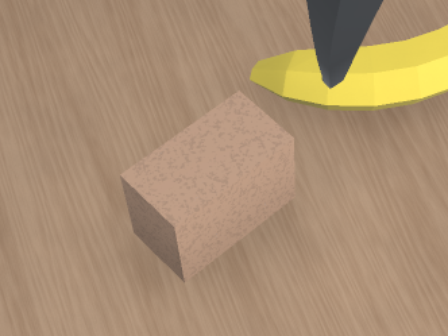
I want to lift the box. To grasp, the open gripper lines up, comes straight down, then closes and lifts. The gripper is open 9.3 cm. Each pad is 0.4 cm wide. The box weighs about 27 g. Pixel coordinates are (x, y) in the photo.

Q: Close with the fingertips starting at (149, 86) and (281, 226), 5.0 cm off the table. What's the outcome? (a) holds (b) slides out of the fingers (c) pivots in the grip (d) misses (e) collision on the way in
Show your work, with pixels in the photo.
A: Way in: clear.
Between the pads: nothing. They close 0.4 cm short of it.
Answer: d
